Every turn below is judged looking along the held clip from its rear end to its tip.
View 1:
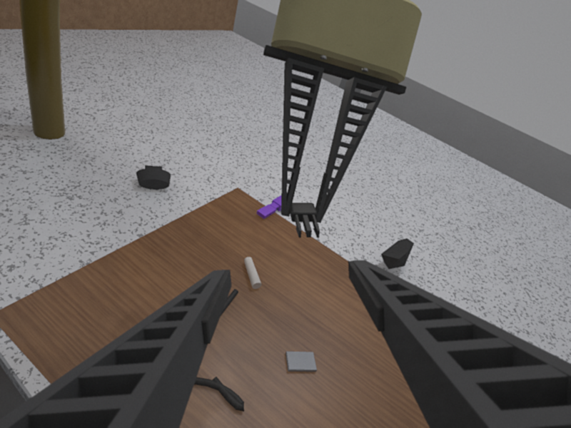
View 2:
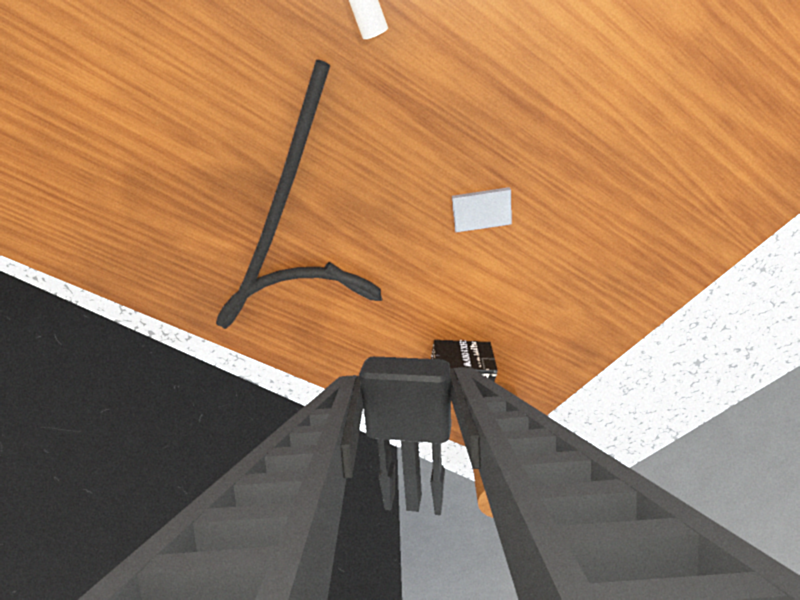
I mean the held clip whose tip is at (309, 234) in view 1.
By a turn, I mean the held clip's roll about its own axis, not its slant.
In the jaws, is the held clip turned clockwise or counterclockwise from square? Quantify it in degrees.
Clockwise, 12.1 degrees
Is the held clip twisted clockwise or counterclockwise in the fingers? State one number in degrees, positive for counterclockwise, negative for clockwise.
-12.1
